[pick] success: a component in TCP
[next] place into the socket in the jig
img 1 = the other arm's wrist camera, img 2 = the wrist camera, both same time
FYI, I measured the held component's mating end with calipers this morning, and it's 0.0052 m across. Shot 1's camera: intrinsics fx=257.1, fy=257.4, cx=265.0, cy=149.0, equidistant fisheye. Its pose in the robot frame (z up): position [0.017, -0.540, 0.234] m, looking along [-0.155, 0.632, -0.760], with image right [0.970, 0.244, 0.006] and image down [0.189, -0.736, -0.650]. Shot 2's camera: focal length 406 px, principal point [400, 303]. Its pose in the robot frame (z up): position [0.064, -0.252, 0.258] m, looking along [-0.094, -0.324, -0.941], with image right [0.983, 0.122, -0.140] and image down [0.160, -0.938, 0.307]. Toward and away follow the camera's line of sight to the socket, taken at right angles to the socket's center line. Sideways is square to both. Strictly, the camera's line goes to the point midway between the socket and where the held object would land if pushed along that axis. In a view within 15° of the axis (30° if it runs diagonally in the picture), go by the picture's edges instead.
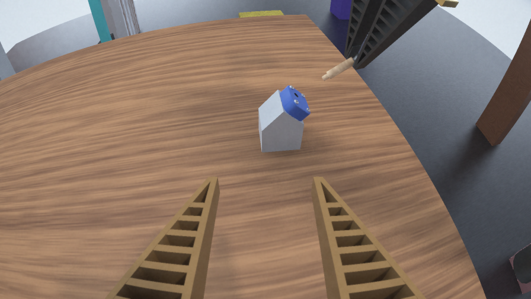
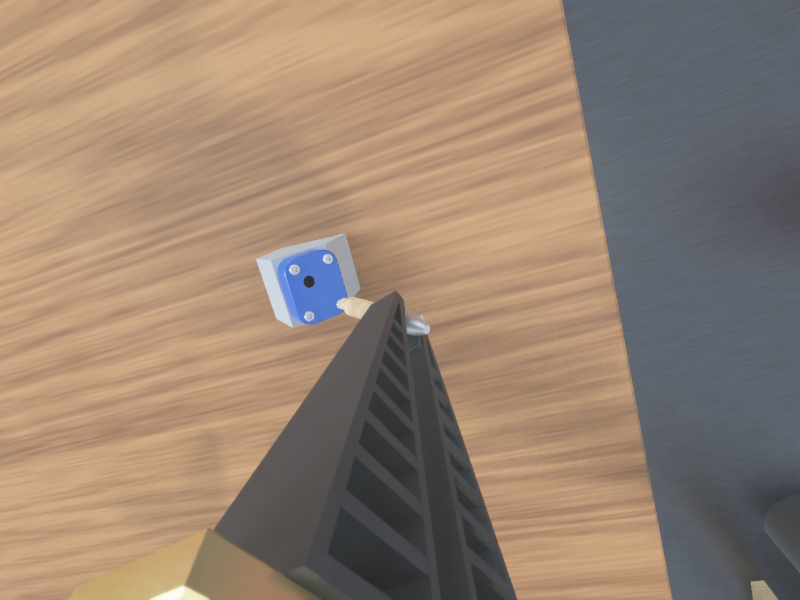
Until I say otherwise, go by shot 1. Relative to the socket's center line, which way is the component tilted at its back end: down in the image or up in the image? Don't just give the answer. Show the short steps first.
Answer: Tip at [323, 78]
30 mm back along its center line: [347, 63]
If it were straight, that would be at [344, 59]
The difference has a component of 4.9 px down in the image
At about 1.01 px/mm, that's 4.9 / 1.01 = 4.9 mm
Its back end leans asin(4.9 / 30) = 9° that way, so its tip points up in the image
Answer: Down
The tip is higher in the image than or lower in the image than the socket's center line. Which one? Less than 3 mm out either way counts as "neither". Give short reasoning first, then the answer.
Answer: Tip at [323, 78], socket at [296, 95]
Gap along the axis ≈ 35.6 mm
Pushed straight in, it lands at [298, 100]
Its miss has a component of 5.4 px down in the image
Scale that way ≈ 0.93 px/mm
Offset = 5.4 / 0.93 = 5.8 mm
Answer: Lower
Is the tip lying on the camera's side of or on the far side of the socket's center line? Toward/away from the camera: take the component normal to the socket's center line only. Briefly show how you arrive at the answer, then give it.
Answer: Shot 1: tip at [323, 78], socket at [296, 95]
Shot 2: tip at [343, 303], socket at [309, 281]
Let g be the gap along the axis, d the offset away from shot 1's camera, and s the offset downward in shot 1
s ≈ 5.8 mm
In shot 1 it looks 31.9 mm out along the axis: 0.95 g + 0.31 d = 31.9
In shot 2 it looks 6.7 mm across the axis (down is positive): -0.99 d + 0.13 s = 6.7
Solving: g = 35.5 mm, d = -6.0 mm
Answer: Camera's side
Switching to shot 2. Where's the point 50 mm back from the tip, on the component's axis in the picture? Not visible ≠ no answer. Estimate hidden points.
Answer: [419, 327]
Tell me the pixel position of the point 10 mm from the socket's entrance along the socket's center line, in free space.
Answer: [316, 283]
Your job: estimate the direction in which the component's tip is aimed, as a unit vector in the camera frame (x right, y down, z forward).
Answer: [-0.64, -0.17, 0.75]
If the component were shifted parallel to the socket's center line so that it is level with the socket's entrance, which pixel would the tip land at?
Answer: [315, 296]
